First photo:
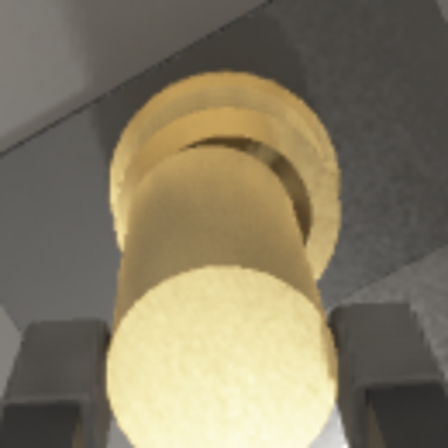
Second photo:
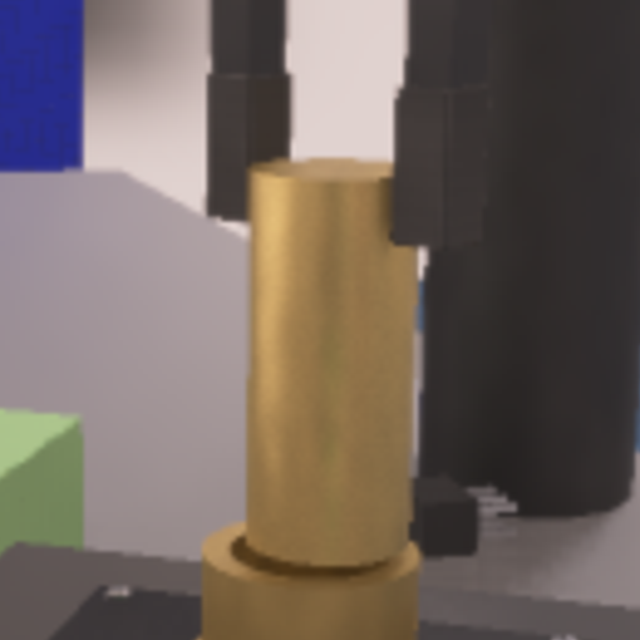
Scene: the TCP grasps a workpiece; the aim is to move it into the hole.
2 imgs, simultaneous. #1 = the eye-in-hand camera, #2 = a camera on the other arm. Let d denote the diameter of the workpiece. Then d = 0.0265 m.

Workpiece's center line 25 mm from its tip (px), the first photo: (214, 278)
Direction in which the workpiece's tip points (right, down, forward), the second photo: [0.01, 0.97, 0.24]
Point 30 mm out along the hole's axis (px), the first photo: (233, 278)
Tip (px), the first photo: (210, 228)
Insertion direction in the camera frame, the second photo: [0.00, 0.97, 0.25]
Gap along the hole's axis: 2.5 mm
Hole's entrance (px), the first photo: (227, 218)
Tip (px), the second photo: (326, 538)
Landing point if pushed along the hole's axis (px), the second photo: (326, 553)
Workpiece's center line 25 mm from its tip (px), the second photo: (330, 390)
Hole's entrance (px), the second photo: (310, 550)
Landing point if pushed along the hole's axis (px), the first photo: (210, 224)
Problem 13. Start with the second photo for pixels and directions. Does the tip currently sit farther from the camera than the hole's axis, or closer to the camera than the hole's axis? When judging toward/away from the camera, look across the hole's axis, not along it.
Closer
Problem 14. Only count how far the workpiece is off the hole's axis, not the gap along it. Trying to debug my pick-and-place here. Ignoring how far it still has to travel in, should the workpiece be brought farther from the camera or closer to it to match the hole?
Farther
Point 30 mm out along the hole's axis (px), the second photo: (315, 373)
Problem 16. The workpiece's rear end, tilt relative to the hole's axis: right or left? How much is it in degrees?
0 degrees
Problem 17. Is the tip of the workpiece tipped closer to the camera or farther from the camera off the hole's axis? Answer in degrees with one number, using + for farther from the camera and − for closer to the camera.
0
